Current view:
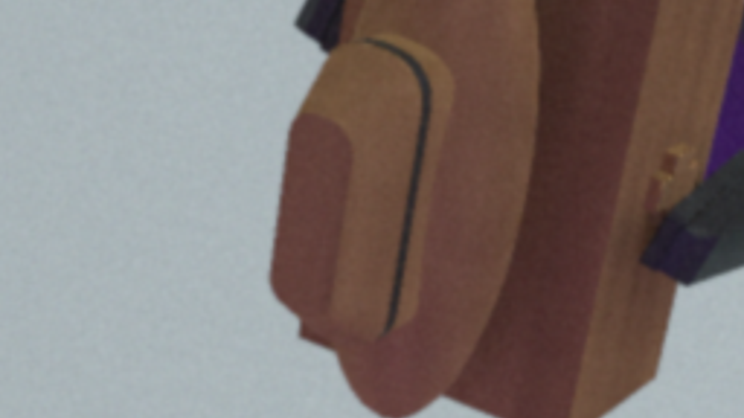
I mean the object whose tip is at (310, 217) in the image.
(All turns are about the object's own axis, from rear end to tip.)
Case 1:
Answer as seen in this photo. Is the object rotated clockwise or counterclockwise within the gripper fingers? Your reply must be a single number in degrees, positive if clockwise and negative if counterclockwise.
-17
